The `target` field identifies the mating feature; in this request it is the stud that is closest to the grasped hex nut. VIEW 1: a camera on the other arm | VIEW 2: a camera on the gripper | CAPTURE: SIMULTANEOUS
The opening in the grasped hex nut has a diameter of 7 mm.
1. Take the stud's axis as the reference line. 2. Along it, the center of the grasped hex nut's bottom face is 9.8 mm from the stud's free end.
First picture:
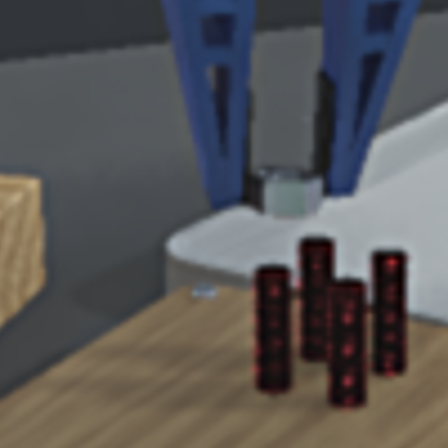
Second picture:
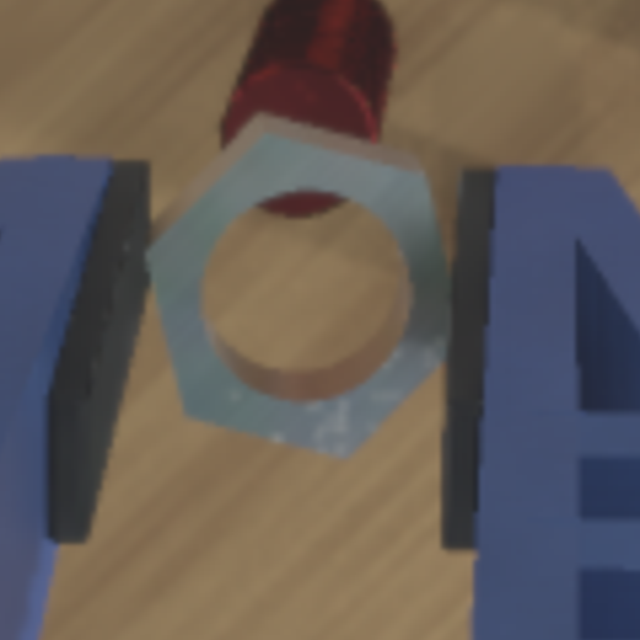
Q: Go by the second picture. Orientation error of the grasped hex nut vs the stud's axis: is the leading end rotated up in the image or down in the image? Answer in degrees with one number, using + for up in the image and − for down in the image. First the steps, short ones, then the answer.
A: Leading end at (298, 268)
10 mm back along its center line: (313, 323)
If it were straight, that would be at (278, 347)
The difference has a component of 22.9 px up in the image
At about 31.14 px/mm, that's 22.9 / 31.14 = 0.7 mm
Its back end leans asin(0.7 / 10) = 4° that way, so its leading end points down in the image
Final answer: -4
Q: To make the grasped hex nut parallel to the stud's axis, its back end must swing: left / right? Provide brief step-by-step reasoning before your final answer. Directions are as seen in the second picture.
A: Leading end at (298, 268)
10 mm back along its center line: (313, 323)
If it were straight, that would be at (278, 347)
The difference has a component of 34.5 px right
At about 31.28 px/mm, that's 34.5 / 31.28 = 1.1 mm
Its back end leans asin(1.1 / 10) = 6° that way, so its leading end points left
Final answer: left
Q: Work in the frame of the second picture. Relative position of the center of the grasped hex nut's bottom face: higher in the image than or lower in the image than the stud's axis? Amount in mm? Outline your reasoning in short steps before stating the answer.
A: Leading end at (298, 268), stud at (297, 141)
Gap along the axis ≈ 9.8 mm
Pushed straight on, it lands at (315, 201)
Its miss has a component of 59.5 px down in the image
Scale that way ≈ 27.03 px/mm
Offset = 59.5 / 27.03 = 2.2 mm
Final answer: lower, 2.2 mm
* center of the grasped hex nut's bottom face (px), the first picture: (281, 209)
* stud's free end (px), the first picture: (273, 269)
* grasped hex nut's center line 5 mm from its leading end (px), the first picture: (284, 174)
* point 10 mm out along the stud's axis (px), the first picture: (272, 203)
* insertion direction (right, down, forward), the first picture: [-0.01, 0.94, 0.35]
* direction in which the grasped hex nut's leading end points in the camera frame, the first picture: [-0.08, 0.97, 0.24]
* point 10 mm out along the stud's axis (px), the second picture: (278, 206)
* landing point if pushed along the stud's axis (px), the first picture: (282, 274)
